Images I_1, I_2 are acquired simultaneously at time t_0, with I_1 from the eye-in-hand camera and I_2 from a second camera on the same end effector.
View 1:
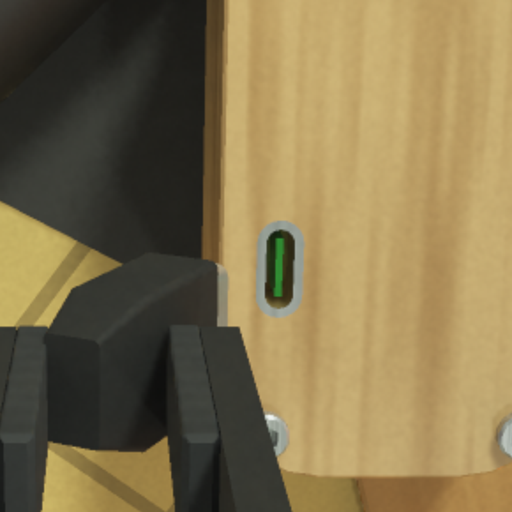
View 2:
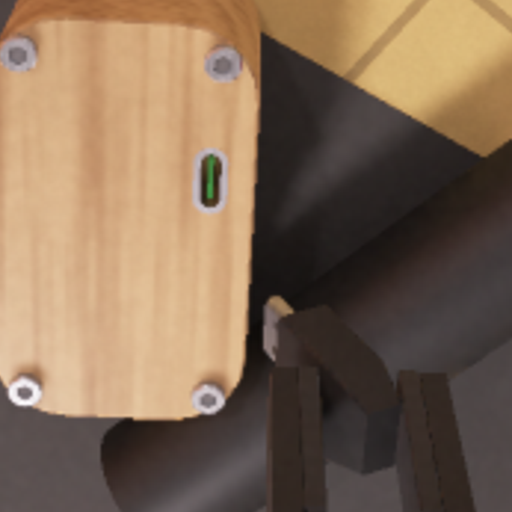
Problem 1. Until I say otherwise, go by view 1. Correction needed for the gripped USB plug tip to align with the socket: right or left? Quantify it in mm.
Right, 9.1 mm
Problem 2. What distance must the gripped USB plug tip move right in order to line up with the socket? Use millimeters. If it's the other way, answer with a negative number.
9.1
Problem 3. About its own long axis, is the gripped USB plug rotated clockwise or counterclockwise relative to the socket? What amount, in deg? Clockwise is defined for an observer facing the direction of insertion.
0°
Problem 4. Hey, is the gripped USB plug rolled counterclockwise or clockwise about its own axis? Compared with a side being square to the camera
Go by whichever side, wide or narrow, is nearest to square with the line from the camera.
Clockwise
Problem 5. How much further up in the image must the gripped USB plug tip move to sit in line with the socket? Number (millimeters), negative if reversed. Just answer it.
-4.3
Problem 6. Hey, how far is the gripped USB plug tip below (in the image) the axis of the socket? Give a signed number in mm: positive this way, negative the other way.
-4.3
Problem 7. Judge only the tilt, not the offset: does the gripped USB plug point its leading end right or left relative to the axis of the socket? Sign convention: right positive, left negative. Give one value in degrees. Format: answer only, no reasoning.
28
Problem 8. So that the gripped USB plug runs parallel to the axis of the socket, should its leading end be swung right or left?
Left
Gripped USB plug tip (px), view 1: (216, 307)
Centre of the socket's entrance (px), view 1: (279, 269)
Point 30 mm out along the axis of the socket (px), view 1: (315, 352)
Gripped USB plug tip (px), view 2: (271, 322)
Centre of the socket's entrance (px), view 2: (210, 181)
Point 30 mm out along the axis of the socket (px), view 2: (202, 288)
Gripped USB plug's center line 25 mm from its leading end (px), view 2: (376, 434)
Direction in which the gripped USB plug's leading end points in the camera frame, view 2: [-0.49, -0.38, 0.79]
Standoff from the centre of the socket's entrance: 30.4 mm
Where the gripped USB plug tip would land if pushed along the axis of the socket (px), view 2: (270, 210)
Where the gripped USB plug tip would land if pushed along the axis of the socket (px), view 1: (197, 230)
